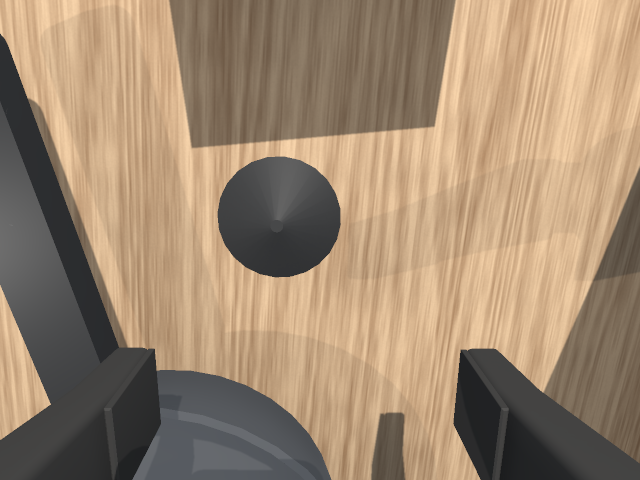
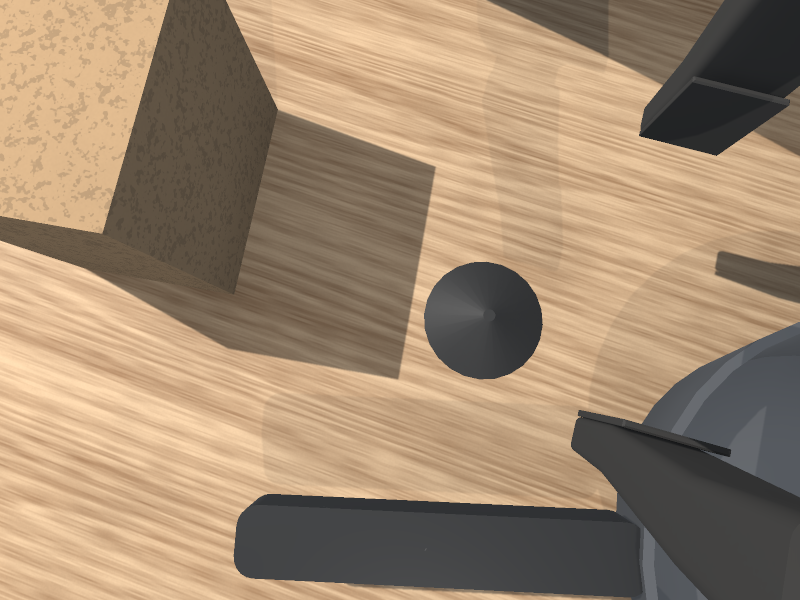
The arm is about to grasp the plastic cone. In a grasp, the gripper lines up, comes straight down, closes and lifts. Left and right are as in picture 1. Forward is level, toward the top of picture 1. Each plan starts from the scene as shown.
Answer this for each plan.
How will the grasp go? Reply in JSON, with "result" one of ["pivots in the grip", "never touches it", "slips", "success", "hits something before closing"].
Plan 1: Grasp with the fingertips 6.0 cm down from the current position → {"result": "never touches it"}
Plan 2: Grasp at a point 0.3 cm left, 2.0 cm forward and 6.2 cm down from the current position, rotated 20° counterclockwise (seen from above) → {"result": "slips"}
